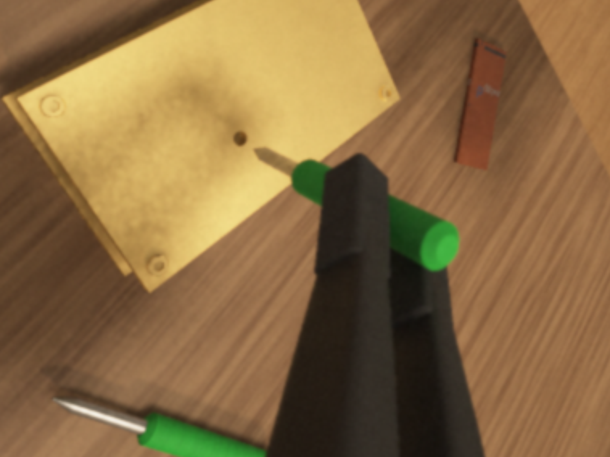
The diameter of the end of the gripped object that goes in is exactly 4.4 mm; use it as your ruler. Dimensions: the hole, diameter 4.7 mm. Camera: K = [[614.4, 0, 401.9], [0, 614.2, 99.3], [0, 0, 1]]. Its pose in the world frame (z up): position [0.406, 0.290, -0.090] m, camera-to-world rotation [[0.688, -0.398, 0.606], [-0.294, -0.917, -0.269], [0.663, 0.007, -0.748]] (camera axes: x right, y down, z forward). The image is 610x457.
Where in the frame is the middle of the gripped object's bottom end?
[254, 149]
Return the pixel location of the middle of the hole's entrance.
[240, 138]
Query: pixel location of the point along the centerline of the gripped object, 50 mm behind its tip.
[344, 196]
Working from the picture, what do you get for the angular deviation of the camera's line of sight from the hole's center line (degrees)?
27 deg
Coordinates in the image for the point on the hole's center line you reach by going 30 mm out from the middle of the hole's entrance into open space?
[291, 144]
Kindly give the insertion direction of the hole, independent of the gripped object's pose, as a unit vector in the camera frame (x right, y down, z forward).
[-0.66, -0.01, 0.75]
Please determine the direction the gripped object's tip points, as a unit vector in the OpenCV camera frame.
[-0.61, -0.15, 0.78]
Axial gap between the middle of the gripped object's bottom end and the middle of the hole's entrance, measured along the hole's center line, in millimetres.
12.8 mm
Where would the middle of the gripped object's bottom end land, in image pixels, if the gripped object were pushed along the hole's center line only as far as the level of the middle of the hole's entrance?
[234, 146]
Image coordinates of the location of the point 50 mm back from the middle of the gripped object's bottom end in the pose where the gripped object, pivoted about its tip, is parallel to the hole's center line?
[357, 163]
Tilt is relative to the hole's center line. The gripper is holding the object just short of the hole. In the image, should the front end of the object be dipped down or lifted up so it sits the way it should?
down
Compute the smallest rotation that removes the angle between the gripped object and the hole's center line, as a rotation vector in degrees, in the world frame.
[-6, 7, 0]
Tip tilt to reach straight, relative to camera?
2° toward the camera.
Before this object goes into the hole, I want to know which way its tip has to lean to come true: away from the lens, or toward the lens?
Toward the lens
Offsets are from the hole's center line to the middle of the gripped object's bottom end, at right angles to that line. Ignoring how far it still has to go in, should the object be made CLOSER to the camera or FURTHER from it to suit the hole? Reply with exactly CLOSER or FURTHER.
FURTHER
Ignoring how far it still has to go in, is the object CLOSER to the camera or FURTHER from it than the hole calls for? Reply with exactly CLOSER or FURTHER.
CLOSER
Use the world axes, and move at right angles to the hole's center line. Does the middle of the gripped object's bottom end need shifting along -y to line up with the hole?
No
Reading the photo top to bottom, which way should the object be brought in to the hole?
Toward the top
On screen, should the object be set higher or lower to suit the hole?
higher
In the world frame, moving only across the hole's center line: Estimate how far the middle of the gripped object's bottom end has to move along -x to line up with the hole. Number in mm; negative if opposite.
-2.7
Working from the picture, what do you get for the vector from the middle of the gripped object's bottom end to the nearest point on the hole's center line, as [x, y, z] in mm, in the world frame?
[2.7, 1.3, 0.0]
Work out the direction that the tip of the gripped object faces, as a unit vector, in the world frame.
[0.12, 0.11, -0.99]
